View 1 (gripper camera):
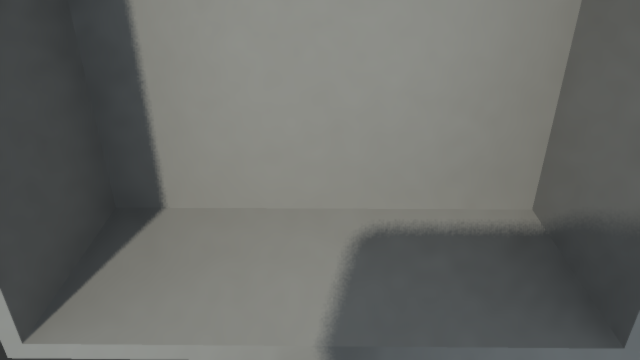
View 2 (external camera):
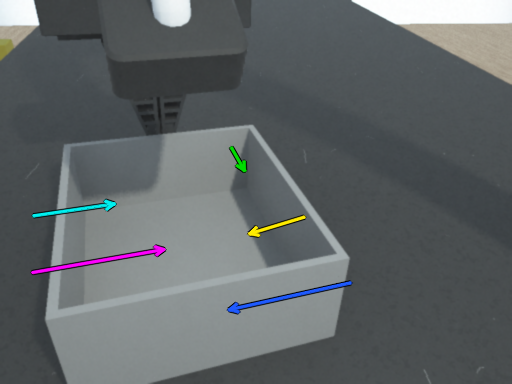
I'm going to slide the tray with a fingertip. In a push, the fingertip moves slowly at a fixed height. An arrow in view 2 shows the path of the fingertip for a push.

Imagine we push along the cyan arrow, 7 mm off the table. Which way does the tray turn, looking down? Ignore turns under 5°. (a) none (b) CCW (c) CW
c
